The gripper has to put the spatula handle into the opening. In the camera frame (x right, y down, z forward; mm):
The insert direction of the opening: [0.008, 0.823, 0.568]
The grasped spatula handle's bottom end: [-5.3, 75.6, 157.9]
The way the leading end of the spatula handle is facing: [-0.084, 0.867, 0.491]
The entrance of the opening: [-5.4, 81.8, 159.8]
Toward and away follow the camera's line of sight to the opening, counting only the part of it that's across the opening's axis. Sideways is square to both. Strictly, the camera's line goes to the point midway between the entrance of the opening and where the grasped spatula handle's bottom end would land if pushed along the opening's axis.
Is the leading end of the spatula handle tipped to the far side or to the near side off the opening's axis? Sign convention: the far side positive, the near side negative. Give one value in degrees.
-5

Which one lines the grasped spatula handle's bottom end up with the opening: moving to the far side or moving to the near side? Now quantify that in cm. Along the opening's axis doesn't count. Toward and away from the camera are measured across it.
0.19 cm to the near side

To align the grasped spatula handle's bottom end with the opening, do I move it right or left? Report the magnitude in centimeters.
0.03 cm left

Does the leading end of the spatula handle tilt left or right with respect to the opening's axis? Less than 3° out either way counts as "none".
left
